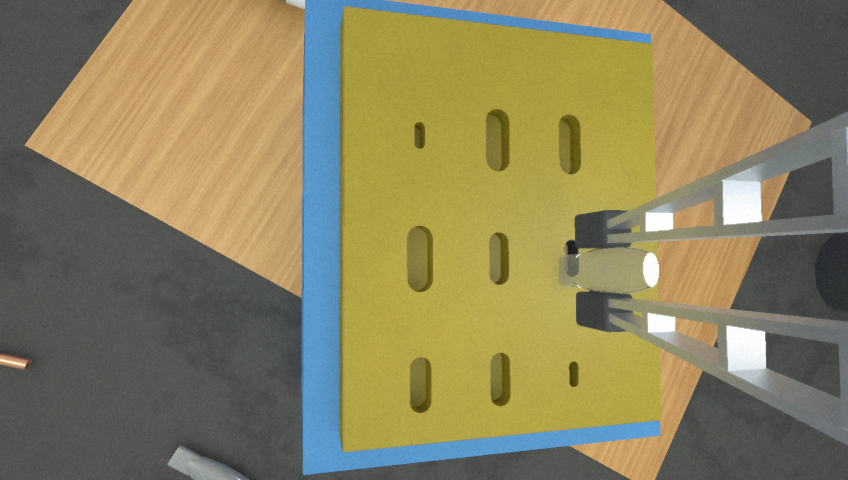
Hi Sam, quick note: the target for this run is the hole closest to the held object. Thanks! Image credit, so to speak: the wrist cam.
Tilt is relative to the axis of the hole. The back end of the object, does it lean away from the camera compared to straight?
No
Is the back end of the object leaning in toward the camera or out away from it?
toward
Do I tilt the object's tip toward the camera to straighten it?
Yes.
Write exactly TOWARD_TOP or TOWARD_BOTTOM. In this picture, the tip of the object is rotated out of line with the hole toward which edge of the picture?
TOWARD_BOTTOM
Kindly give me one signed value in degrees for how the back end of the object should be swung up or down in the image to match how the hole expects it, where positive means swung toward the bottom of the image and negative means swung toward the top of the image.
+2°
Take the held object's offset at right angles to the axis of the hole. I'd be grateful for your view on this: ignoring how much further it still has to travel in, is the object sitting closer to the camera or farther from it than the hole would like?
closer
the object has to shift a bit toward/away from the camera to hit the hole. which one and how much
away, 3.5 mm
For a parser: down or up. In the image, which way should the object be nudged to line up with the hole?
up
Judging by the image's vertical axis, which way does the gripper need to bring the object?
Up
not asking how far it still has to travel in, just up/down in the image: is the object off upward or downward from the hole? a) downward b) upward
a
